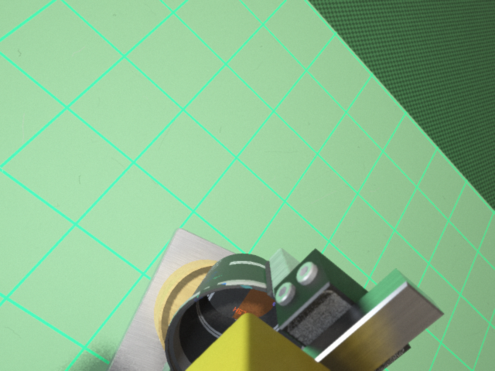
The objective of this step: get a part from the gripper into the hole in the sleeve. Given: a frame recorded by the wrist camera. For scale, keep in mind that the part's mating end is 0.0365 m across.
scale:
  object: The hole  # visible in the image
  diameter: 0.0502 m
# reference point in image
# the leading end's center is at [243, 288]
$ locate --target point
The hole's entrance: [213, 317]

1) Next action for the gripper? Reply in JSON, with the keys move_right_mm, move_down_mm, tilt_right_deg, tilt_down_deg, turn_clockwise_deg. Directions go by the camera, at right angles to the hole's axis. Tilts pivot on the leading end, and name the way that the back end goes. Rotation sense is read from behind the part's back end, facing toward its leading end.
{"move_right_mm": -10.0, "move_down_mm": 16.1, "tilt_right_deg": 21, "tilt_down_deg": -24, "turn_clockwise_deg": 0}
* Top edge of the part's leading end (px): [242, 253]
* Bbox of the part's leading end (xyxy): [204, 253, 281, 320]
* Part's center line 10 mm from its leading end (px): [242, 301]
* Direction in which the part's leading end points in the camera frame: [0.01, -0.29, 0.96]
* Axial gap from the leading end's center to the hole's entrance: 15.3 mm
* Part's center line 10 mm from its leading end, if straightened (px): [251, 292]
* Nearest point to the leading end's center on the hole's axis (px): [222, 326]
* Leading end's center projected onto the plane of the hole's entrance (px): [232, 282]
